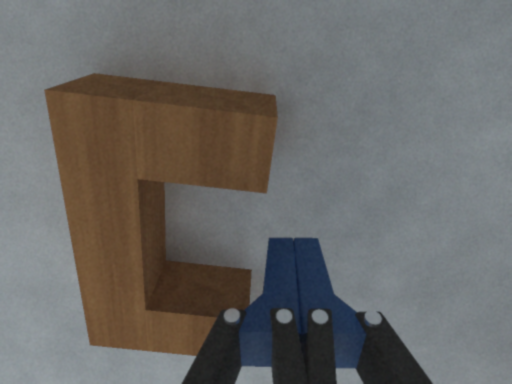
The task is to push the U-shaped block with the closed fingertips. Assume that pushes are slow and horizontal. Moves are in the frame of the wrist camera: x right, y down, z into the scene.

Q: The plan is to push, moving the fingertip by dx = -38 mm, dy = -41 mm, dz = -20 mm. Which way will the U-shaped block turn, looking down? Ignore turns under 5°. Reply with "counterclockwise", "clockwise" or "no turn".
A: counterclockwise

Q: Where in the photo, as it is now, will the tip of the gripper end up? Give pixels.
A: (187, 146)
